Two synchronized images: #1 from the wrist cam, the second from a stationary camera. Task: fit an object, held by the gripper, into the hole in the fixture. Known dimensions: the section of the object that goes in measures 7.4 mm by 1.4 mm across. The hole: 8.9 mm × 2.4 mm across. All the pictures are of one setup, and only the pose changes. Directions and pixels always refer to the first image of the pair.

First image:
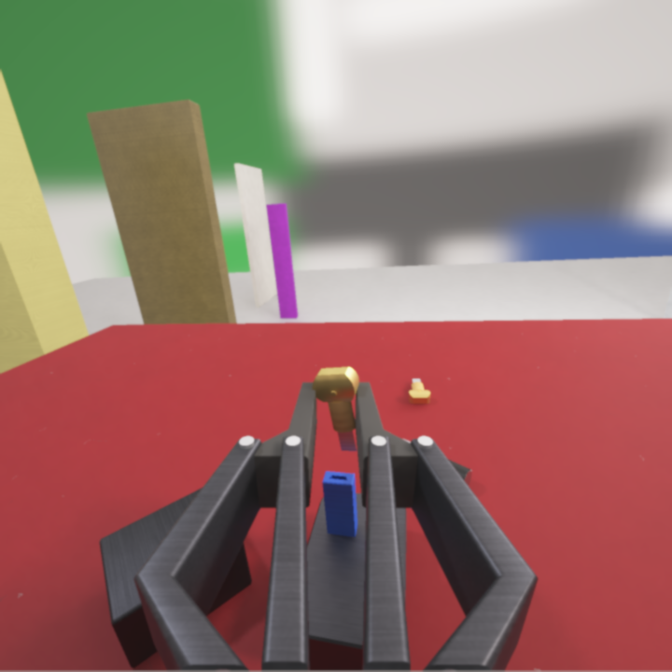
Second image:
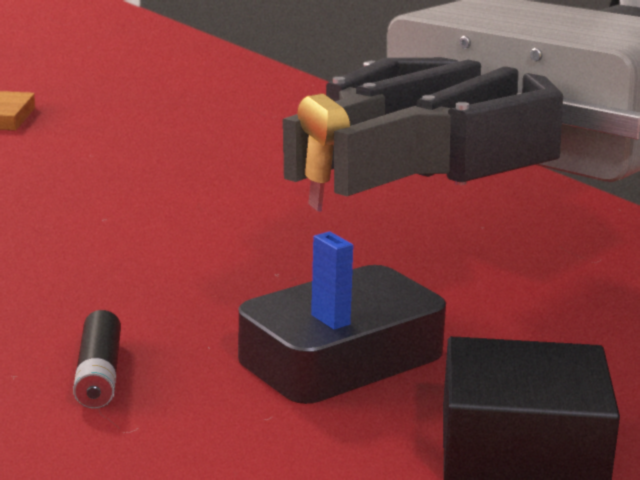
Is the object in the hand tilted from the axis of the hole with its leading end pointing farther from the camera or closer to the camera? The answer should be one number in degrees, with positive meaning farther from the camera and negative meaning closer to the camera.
-2

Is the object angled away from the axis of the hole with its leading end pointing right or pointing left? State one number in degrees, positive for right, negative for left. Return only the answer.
7

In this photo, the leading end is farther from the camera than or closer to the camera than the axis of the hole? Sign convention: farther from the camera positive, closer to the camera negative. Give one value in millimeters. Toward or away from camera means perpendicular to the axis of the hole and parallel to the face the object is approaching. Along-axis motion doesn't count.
3.9

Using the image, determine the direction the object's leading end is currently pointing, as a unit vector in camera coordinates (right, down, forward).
[0.18, 0.93, 0.31]

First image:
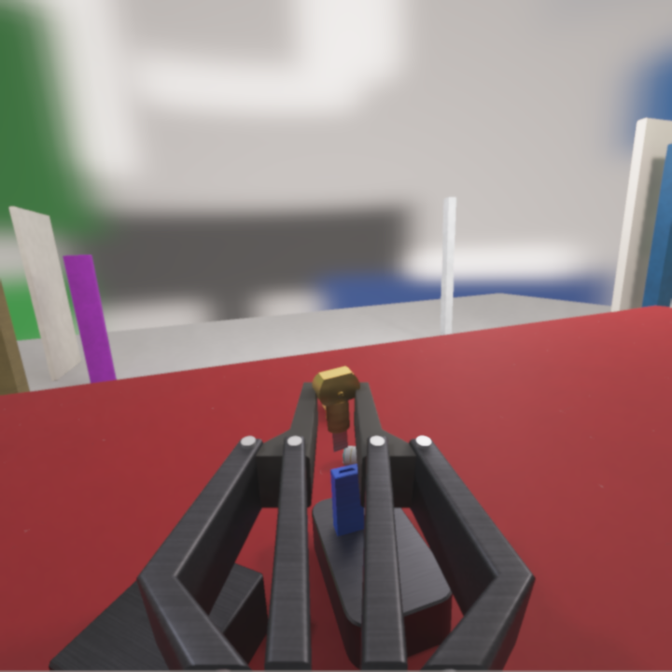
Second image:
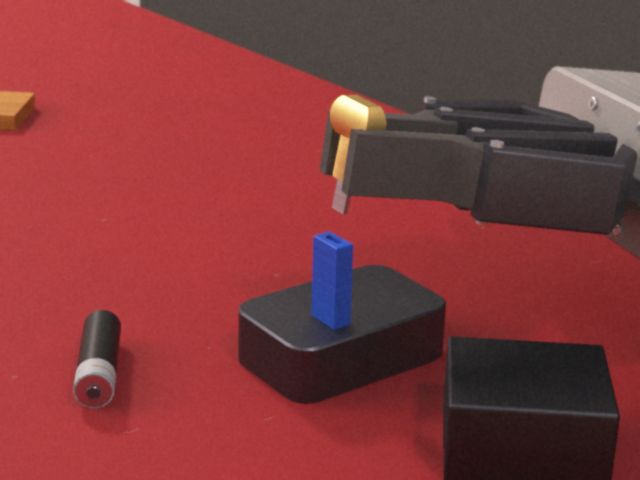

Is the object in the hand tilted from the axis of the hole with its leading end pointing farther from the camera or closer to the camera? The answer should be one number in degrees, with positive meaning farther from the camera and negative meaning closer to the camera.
10

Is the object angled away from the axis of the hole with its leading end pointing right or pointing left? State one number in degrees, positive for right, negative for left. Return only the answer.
1

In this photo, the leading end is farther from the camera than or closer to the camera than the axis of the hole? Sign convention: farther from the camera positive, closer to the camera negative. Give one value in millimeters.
-0.8

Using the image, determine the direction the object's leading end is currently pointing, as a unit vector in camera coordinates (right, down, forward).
[0.06, 0.92, 0.39]
